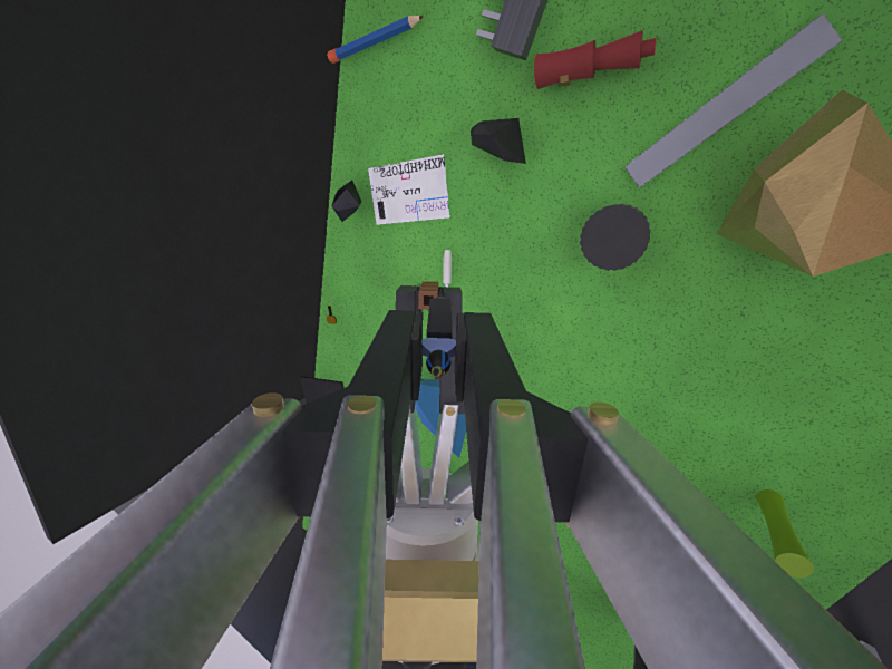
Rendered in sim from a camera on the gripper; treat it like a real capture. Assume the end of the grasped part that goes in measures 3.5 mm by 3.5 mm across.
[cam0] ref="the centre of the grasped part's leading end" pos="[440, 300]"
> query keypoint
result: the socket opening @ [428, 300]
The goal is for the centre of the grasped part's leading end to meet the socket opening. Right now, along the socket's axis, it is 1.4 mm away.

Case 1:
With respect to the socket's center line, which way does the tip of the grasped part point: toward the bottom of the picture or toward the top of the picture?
up
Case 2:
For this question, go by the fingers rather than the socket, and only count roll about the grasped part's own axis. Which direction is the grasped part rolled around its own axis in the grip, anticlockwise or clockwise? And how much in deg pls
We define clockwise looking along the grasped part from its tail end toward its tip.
Hard to tell from this view: probably between 8° clockwise and 23° anticlockwise. I'd look again from closer, or from another side.
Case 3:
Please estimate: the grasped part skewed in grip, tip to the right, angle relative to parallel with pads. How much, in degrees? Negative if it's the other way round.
0
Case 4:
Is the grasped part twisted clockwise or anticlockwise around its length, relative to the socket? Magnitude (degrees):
Can't tell exactly from this view: probably between 18° clockwise and 13° anticlockwise. A closer look or another angle would help.
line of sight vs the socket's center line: 13°
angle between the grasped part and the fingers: 0°
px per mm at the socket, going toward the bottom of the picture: 2.4
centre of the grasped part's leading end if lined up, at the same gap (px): [428, 301]
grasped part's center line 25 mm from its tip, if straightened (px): [439, 317]
